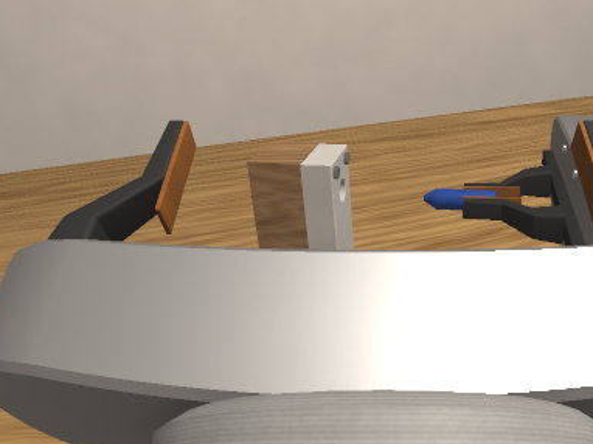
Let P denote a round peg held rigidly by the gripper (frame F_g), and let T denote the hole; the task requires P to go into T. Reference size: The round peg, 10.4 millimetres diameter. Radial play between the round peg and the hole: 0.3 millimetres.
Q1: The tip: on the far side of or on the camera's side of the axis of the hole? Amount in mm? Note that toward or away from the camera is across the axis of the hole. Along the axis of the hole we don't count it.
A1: Hard to tell from this view: probably between 4 mm to the camera's side and 9 mm to the far side. A closer look or another angle would help.
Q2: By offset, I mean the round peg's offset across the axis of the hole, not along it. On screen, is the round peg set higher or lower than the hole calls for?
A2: lower
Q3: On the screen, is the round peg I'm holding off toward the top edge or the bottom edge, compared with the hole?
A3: bottom
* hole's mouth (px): (342, 190)
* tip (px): (424, 198)
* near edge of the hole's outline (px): (339, 189)
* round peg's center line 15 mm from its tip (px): (454, 199)
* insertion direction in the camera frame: [-0.98, -0.02, 0.20]
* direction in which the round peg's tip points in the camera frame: [-0.97, -0.03, 0.24]
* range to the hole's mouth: 29.1 cm
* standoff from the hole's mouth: 42 mm
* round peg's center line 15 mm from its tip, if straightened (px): (454, 199)
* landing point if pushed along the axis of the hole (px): (342, 194)
